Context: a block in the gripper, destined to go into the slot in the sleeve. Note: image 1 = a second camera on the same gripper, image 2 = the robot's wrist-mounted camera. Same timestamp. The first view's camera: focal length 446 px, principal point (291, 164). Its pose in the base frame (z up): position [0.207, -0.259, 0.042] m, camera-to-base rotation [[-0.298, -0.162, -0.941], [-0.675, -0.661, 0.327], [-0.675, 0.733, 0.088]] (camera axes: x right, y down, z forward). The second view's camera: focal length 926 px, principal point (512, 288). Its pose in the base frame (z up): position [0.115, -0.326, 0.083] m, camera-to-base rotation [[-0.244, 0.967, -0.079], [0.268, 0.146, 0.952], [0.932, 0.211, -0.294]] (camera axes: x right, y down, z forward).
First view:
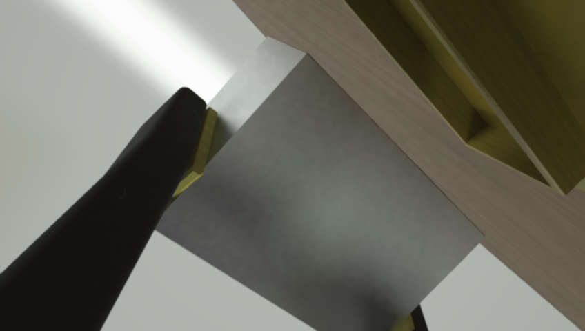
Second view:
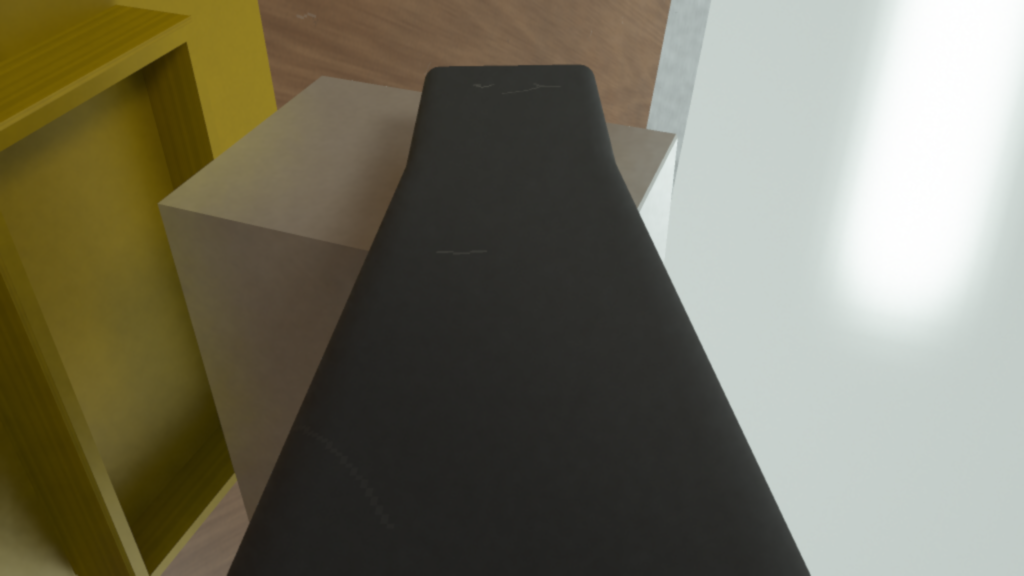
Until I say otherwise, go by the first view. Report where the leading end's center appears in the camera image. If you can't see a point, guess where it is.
(378, 136)
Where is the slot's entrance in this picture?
(437, 81)
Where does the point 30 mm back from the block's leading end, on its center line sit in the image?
(276, 245)
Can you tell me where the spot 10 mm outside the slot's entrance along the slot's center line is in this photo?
(401, 119)
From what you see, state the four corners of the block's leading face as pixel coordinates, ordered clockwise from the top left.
(268, 34), (307, 52), (486, 236), (419, 185)
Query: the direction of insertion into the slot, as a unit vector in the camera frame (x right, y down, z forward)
[0.67, -0.73, -0.09]
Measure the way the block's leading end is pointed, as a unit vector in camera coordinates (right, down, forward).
[0.67, -0.73, -0.09]
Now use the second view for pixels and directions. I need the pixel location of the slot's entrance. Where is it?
(166, 327)
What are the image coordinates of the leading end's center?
(293, 358)
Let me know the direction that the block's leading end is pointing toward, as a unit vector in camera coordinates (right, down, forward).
[-0.93, -0.21, 0.29]
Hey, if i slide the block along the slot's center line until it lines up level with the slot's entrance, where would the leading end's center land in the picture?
(173, 326)
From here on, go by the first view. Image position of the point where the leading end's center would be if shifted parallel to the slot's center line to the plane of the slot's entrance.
(432, 78)
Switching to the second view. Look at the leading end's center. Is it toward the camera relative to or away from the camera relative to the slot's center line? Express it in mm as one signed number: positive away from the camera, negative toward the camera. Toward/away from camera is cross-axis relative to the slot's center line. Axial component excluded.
+1.1
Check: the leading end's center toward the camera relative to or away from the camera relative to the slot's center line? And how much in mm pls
away, 1.1 mm
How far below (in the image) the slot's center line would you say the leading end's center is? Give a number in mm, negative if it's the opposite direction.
-0.3
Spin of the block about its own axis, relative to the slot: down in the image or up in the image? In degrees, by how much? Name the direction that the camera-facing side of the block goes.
0°
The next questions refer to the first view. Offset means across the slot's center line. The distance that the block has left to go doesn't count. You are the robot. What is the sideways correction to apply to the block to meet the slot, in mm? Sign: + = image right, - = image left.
+1.0 mm
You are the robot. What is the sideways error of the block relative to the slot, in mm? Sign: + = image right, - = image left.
-1.0 mm
